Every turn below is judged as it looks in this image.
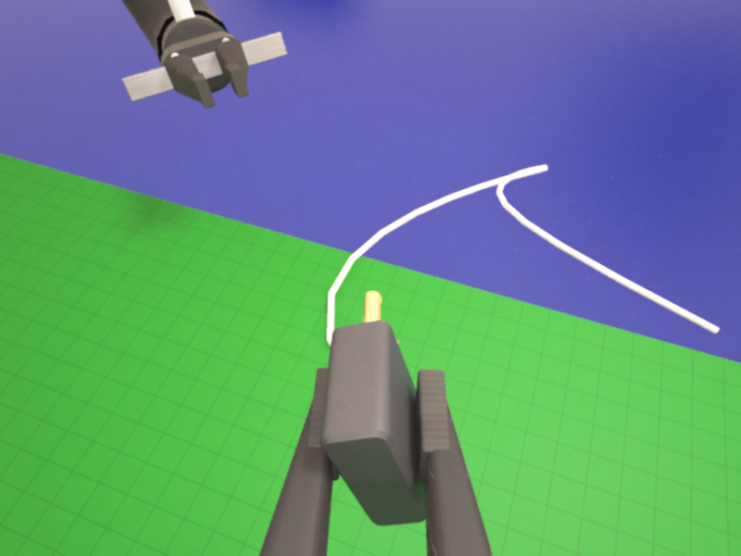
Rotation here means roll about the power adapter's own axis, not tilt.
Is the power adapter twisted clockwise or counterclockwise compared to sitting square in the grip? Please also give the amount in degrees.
counterclockwise, 16°
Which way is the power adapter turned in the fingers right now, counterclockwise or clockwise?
counterclockwise
